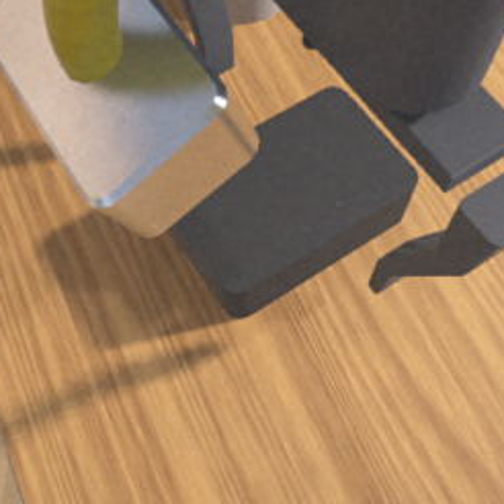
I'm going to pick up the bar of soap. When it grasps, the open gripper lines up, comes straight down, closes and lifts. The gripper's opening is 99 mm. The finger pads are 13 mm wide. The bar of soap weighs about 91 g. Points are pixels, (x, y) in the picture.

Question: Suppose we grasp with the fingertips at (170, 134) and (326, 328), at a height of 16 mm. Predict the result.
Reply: It's held firmly, and lifts cleanly.
